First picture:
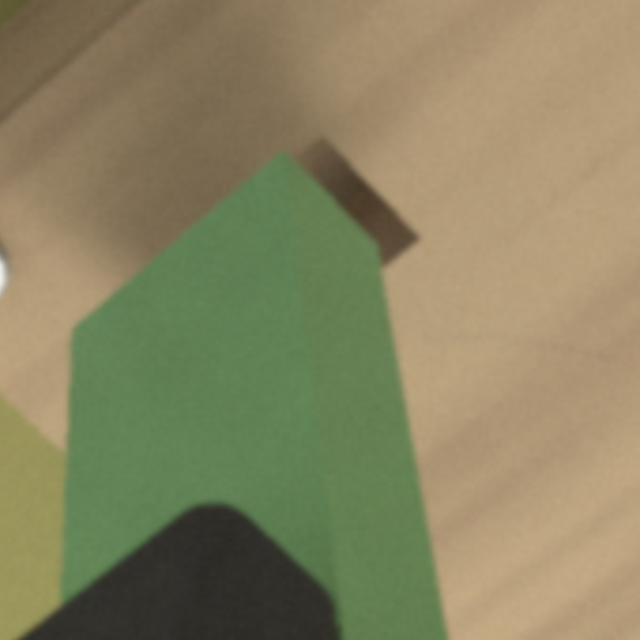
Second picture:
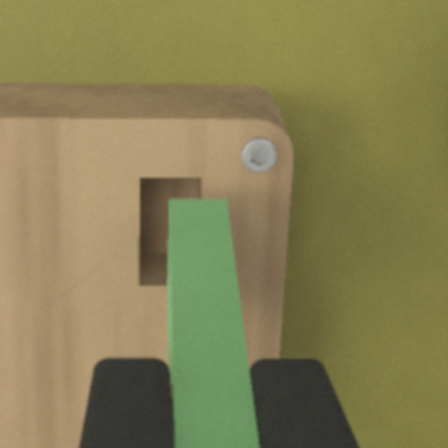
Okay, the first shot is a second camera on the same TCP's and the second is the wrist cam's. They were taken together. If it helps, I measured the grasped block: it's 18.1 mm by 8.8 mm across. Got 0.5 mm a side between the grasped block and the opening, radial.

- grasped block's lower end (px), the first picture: (222, 285)
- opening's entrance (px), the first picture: (262, 276)
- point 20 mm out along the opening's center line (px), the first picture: (266, 430)
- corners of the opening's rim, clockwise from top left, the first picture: (105, 313), (322, 135), (422, 238), (206, 408)
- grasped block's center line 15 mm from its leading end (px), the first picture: (230, 403)
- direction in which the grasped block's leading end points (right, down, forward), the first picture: [-0.04, -0.53, 0.85]
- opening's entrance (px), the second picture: (169, 233)
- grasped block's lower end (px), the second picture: (196, 251)
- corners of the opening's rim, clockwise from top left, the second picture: (139, 177), (201, 177), (198, 286), (138, 286)
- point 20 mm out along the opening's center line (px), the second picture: (173, 286)
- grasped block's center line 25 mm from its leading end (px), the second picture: (201, 329)
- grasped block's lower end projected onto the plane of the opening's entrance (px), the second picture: (194, 233)
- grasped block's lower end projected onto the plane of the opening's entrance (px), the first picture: (223, 234)
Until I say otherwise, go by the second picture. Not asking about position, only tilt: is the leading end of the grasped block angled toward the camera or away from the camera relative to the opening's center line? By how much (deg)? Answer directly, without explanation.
1° toward
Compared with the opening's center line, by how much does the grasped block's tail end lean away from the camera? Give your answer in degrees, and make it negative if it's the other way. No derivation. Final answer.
1
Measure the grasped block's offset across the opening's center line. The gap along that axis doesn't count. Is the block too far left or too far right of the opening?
right
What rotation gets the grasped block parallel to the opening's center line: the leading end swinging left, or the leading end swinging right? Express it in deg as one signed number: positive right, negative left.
-1
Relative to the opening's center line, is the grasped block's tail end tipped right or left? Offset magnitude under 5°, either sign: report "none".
none
